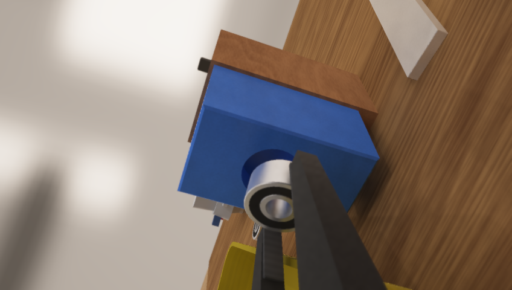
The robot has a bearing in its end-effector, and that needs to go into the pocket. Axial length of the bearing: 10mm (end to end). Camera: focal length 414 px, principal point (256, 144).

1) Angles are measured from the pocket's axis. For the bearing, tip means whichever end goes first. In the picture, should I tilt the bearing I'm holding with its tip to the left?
Yes

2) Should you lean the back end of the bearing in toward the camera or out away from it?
toward

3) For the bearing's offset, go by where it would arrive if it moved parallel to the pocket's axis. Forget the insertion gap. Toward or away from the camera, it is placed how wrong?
Too much toward the camera

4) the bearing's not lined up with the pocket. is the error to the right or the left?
to the right

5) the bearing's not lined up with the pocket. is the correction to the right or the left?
to the left
